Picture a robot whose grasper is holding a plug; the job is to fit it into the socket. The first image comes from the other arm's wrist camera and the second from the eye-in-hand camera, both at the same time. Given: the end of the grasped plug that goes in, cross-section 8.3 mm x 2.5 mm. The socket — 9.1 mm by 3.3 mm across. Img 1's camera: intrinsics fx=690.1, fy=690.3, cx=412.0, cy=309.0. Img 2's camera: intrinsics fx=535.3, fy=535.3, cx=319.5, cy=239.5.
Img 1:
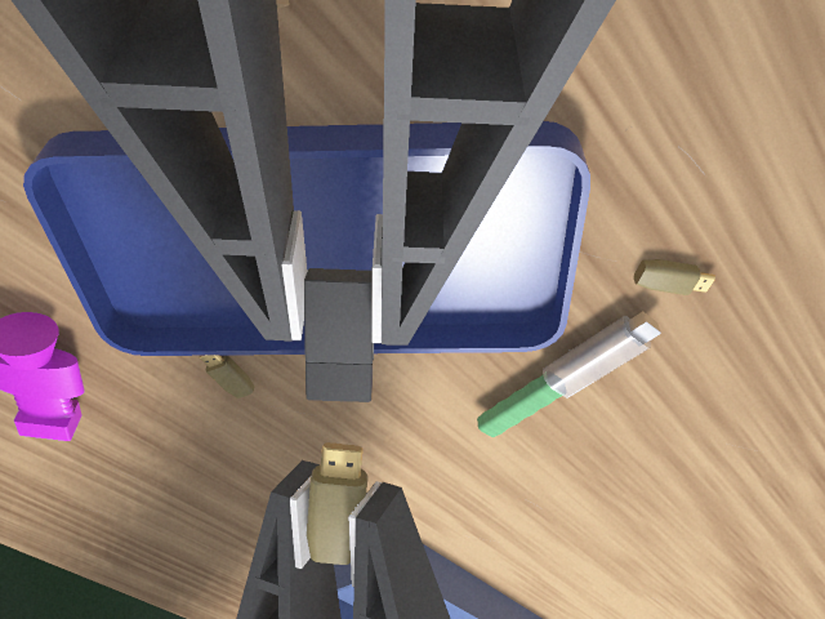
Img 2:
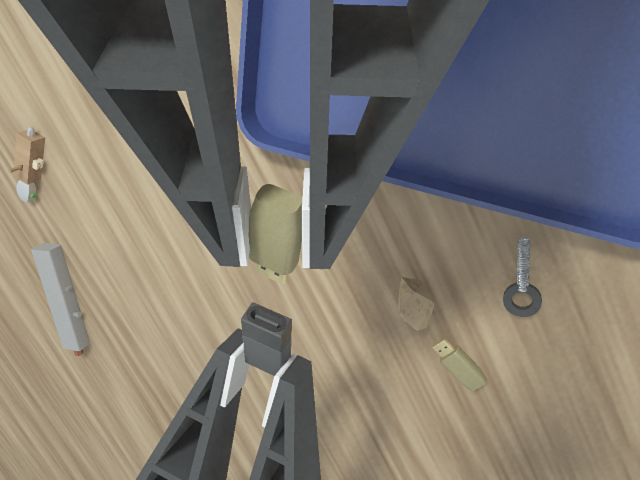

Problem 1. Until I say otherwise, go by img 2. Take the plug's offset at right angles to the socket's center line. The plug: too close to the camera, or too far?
Too far
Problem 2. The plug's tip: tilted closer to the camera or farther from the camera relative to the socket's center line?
Farther
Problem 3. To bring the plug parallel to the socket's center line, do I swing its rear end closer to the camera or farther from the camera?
Farther
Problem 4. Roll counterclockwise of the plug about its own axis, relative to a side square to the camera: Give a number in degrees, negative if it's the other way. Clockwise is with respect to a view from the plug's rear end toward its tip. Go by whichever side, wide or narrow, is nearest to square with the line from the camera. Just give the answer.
-23
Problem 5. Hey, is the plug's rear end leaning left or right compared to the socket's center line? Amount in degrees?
4 deg right
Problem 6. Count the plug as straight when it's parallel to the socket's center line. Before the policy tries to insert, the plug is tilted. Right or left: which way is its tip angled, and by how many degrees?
Left, 4 degrees
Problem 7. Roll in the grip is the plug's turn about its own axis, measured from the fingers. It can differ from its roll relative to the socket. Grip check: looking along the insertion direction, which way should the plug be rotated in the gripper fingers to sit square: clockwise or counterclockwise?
Counterclockwise
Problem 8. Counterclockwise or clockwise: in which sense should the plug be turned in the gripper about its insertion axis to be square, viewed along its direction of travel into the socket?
Counterclockwise
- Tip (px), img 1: (342, 446)
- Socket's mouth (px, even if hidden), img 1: (340, 393)
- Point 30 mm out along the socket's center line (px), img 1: (339, 520)
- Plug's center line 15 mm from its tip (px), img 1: (336, 506)
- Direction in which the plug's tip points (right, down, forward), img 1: [0.12, -0.92, -0.38]
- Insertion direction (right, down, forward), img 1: [0.05, -0.92, -0.39]
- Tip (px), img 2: (271, 275)
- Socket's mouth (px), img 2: (266, 318)
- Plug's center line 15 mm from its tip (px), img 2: (275, 237)
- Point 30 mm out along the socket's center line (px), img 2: (264, 245)
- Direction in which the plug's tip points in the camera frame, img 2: [-0.12, 0.62, 0.78]
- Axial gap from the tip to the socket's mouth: 14.5 mm
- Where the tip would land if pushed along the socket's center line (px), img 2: (272, 307)
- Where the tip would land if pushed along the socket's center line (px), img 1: (343, 384)
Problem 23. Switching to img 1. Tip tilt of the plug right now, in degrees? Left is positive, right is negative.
-4°
